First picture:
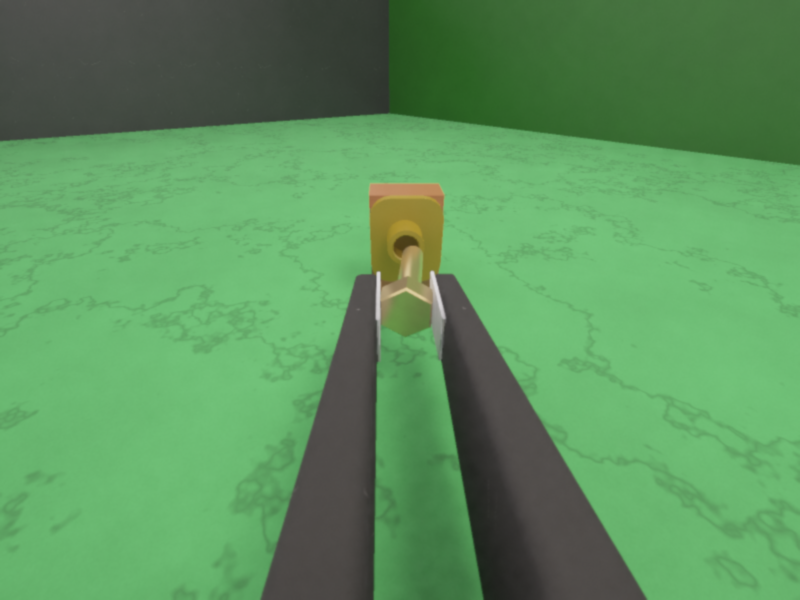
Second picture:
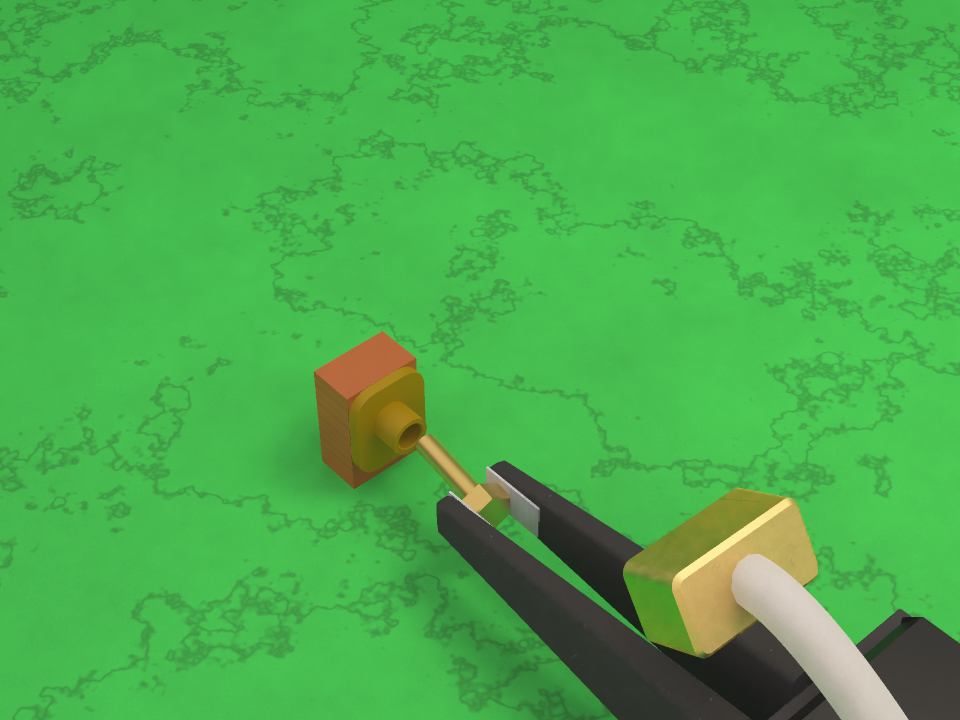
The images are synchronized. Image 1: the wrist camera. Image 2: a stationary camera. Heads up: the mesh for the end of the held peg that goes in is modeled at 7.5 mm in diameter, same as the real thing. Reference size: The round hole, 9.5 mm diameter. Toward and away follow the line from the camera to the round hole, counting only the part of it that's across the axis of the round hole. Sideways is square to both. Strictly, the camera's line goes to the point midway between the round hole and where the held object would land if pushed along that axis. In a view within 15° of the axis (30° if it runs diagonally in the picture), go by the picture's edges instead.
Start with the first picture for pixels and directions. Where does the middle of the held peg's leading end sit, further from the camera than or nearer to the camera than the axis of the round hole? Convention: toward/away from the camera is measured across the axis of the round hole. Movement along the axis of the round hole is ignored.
Further

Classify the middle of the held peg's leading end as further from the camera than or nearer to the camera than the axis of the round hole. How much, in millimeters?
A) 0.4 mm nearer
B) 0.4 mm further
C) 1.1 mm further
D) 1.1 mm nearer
C

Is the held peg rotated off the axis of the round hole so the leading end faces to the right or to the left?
Right

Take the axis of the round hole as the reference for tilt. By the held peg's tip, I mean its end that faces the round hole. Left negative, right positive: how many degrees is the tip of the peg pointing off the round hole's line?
7°

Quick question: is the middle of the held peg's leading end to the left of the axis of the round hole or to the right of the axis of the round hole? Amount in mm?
2.0 mm right

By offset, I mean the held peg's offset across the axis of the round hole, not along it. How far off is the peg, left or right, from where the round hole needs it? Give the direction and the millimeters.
2.0 mm right
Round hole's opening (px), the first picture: [406, 248]
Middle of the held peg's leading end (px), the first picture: [412, 255]
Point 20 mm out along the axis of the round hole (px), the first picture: [409, 273]
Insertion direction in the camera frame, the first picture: [-0.04, -0.54, 0.84]
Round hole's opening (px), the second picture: [410, 436]
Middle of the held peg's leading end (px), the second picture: [425, 443]
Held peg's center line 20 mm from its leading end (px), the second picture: [459, 480]
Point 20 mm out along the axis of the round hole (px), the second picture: [450, 470]
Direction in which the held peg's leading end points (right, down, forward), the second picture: [-0.57, -0.57, 0.59]
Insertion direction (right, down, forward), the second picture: [-0.67, -0.51, 0.54]
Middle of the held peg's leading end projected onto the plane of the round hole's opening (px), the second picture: [415, 435]
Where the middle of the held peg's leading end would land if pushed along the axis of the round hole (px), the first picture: [411, 249]

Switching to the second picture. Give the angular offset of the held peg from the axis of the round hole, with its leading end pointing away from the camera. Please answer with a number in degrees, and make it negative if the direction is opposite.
3

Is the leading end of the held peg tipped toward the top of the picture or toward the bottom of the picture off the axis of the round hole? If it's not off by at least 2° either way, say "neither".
Up

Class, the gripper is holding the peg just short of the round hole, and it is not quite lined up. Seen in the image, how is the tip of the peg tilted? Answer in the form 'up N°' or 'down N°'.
up 6°
